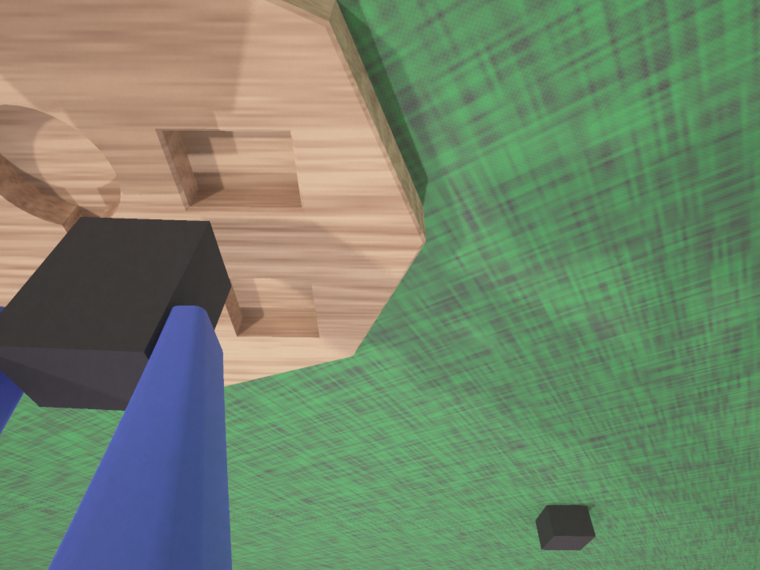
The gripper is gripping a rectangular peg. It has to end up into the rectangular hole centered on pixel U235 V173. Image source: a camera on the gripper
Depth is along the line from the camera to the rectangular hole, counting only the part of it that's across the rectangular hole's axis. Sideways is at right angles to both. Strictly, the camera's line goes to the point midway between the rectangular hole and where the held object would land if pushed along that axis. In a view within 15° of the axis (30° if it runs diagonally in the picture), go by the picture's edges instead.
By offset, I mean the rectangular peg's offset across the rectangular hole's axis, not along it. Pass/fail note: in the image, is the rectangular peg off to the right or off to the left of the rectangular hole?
Off to the left
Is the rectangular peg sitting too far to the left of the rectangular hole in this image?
Yes
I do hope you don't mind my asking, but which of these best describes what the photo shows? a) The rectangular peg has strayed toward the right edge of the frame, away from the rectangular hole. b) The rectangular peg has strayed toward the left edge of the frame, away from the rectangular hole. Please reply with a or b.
b
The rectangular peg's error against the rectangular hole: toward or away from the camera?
Away
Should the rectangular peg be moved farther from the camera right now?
No
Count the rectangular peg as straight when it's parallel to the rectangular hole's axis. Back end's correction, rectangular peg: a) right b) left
a
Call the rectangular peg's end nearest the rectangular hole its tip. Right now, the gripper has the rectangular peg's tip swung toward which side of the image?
Right
